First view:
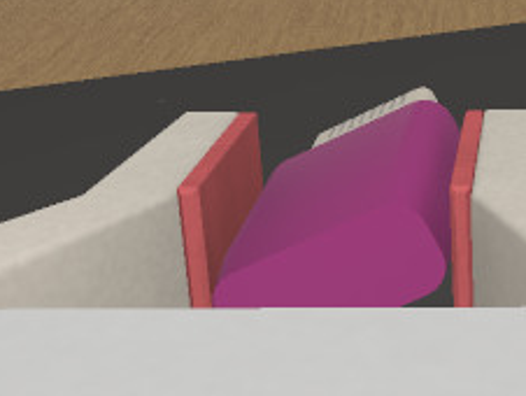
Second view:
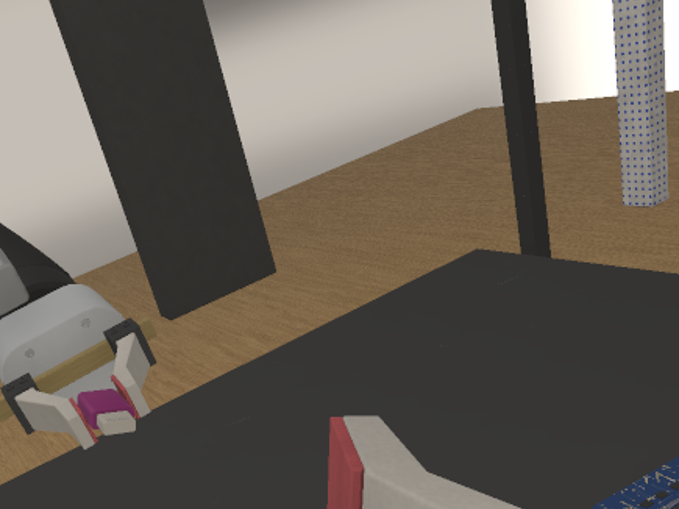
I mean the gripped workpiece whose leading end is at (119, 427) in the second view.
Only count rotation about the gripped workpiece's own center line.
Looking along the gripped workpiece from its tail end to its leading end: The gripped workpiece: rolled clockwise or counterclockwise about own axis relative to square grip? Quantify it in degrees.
24.8 deg counterclockwise
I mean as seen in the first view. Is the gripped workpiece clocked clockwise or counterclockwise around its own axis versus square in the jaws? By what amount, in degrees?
24.8 deg counterclockwise
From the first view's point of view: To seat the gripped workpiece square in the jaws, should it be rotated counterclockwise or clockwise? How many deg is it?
24.8 deg clockwise
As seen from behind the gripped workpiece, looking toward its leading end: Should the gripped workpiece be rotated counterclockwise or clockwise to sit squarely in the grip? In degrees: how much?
24.8 deg clockwise
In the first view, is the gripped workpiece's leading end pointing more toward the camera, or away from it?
away
